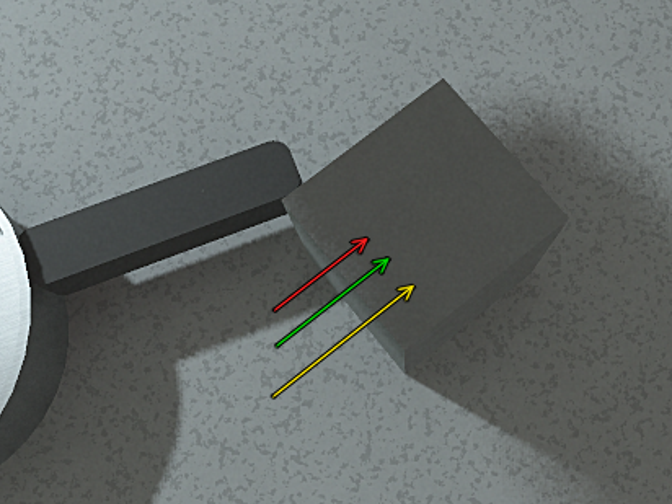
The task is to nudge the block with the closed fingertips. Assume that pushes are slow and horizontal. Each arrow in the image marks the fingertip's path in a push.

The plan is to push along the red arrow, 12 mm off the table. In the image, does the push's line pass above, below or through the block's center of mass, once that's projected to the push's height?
Above it

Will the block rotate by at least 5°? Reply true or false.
true
